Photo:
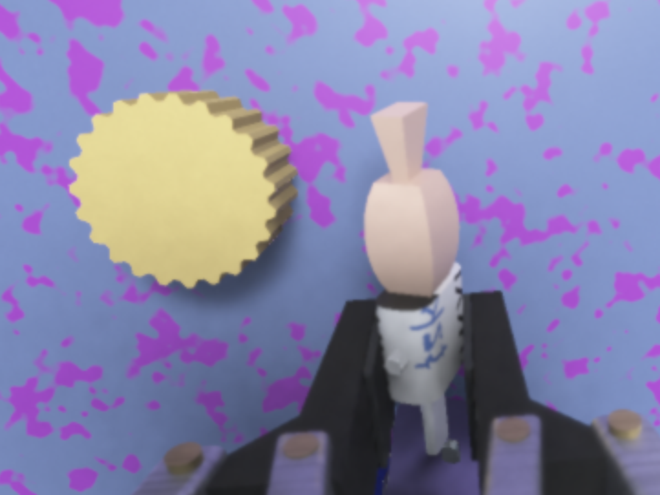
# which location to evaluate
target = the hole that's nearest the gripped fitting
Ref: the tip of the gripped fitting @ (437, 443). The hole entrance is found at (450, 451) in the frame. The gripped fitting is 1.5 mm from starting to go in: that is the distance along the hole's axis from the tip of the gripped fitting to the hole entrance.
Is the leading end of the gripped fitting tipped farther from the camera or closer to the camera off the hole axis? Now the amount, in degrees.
farther, 11°
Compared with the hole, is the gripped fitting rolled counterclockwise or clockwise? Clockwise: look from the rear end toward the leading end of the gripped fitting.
clockwise
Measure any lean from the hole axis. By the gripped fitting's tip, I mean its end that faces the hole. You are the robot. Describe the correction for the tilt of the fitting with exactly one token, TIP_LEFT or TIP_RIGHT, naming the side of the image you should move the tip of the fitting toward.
TIP_LEFT
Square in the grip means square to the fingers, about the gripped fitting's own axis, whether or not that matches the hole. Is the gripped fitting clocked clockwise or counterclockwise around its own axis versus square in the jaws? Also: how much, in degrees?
clockwise, 21°
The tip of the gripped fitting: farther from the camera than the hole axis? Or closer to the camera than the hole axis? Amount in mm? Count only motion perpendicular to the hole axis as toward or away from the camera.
0 mm
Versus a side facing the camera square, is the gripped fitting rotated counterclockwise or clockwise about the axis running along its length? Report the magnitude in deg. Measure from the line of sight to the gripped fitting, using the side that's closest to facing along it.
clockwise, 27°
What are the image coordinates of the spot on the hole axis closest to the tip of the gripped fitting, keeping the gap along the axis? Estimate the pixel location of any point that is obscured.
(452, 444)
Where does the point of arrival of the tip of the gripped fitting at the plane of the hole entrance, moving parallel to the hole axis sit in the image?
(436, 449)
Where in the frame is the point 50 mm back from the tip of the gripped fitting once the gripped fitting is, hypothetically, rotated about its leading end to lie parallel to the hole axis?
(485, 213)
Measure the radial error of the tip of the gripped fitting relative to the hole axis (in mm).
3 mm
